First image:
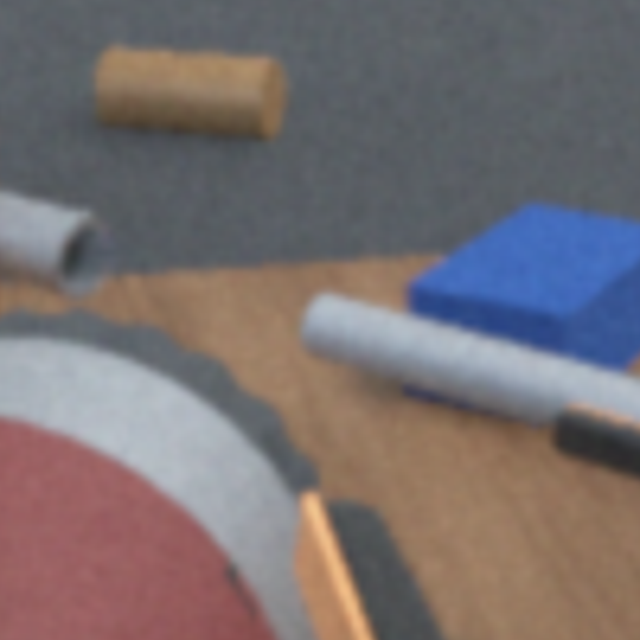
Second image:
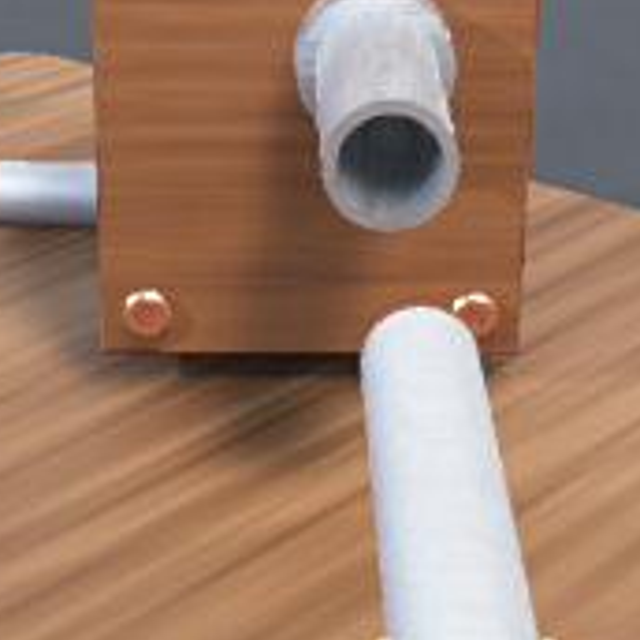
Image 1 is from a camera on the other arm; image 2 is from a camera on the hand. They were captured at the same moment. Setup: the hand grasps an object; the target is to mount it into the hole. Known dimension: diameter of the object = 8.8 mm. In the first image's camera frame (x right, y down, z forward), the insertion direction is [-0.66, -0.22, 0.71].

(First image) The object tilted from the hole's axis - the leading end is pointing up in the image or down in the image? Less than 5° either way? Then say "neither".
neither

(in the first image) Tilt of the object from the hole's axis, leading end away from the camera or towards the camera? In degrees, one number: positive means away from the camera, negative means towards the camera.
0
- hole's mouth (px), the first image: (84, 258)
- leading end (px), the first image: (321, 325)
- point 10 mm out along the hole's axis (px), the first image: (133, 272)
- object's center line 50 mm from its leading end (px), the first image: (635, 416)
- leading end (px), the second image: (419, 362)
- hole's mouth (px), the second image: (390, 166)
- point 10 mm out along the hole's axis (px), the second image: (395, 203)
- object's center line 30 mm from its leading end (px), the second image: (449, 555)
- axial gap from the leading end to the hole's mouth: 44.8 mm
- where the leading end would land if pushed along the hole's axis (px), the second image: (390, 166)
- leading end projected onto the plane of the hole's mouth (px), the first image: (84, 258)

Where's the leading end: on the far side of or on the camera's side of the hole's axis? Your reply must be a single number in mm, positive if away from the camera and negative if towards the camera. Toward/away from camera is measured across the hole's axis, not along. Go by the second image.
0.0
